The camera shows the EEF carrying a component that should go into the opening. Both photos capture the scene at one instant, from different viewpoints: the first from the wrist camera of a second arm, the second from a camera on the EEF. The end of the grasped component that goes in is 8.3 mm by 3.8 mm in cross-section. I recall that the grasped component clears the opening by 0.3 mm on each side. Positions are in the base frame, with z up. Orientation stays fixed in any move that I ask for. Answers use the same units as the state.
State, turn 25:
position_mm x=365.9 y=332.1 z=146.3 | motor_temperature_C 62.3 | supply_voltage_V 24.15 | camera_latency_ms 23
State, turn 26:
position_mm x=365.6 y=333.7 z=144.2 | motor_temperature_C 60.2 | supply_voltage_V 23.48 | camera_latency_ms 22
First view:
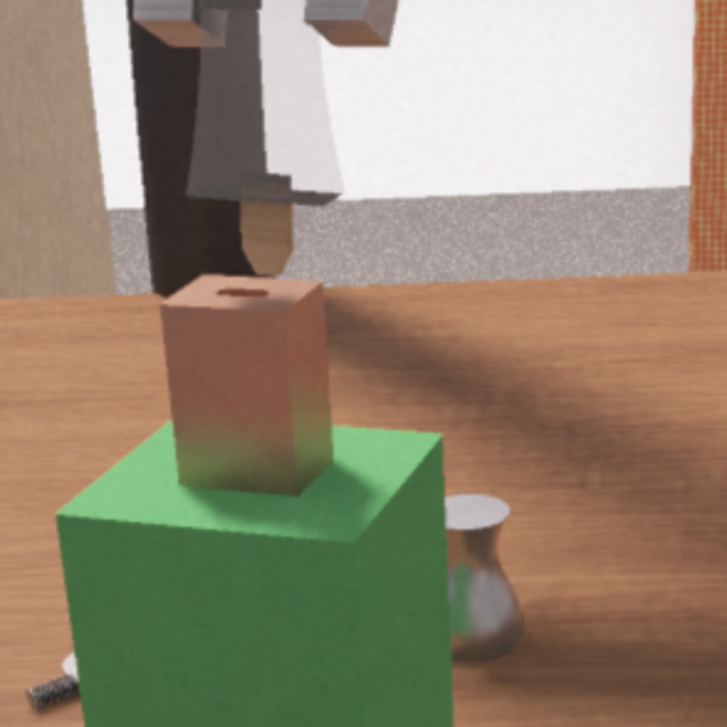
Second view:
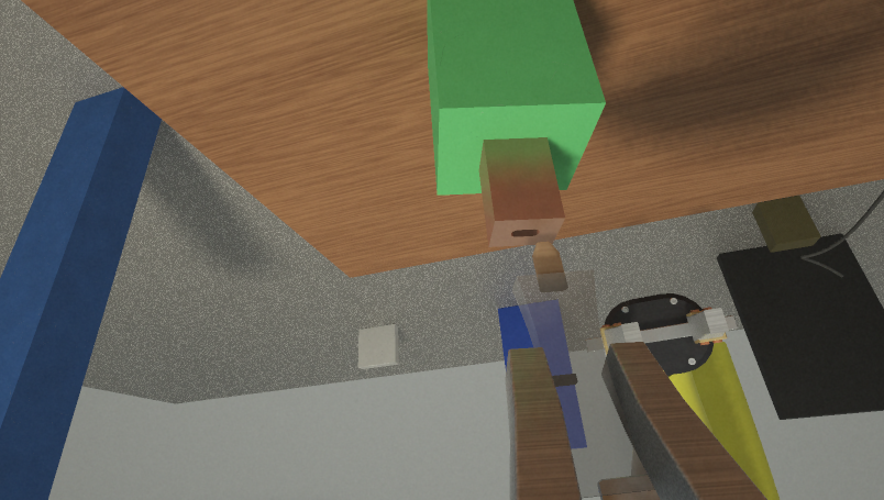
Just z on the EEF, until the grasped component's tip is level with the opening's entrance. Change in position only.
x=0.0 y=0.0 z=-3.6
